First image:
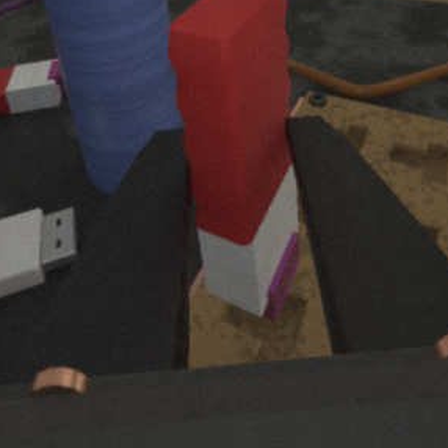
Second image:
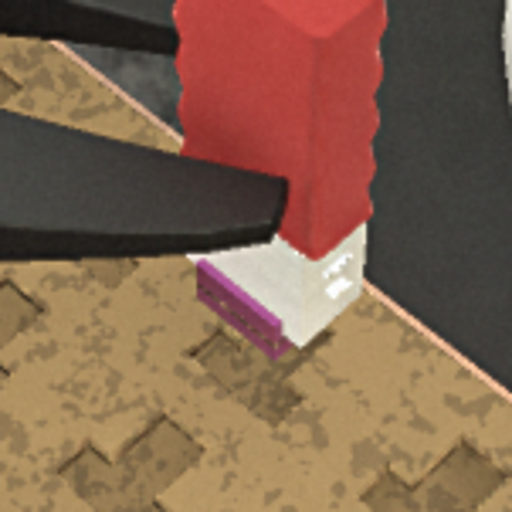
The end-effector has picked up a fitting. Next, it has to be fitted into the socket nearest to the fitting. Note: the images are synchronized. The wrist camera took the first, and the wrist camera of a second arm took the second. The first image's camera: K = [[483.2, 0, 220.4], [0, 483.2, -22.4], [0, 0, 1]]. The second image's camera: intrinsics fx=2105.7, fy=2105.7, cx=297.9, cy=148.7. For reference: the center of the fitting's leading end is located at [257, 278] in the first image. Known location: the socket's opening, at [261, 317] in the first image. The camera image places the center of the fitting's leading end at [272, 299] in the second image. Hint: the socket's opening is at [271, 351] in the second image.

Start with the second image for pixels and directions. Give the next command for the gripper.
It's lined up and straight, so guide it straight in.
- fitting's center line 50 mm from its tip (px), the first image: [238, 88]
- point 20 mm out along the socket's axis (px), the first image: [255, 257]
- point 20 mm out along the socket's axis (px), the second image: [272, 272]
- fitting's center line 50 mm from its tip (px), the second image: [276, 62]
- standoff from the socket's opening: 13.3 mm
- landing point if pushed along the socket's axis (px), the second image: [271, 351]
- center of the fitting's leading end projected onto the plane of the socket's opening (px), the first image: [261, 317]
